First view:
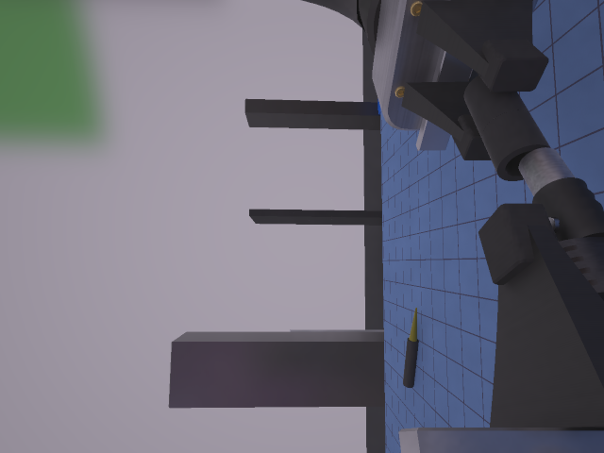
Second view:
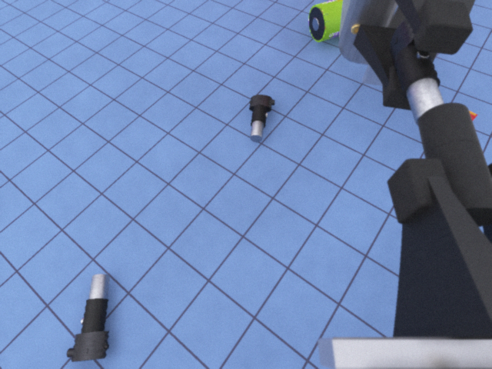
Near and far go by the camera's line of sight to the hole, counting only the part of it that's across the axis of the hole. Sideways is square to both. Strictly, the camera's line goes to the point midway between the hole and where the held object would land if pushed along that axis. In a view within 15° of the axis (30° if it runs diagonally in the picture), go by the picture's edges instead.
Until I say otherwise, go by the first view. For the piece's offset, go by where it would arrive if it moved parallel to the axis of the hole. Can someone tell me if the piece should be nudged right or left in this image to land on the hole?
It should be nudged left.

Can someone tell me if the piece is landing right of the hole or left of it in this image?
It's landing right of it.

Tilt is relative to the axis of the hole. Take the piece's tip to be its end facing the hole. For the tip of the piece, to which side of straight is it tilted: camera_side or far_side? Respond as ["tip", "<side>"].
["tip", "far_side"]

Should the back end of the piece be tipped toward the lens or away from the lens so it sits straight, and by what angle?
Away from the lens, 6°

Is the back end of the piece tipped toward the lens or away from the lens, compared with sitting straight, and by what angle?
Toward the lens, 6°
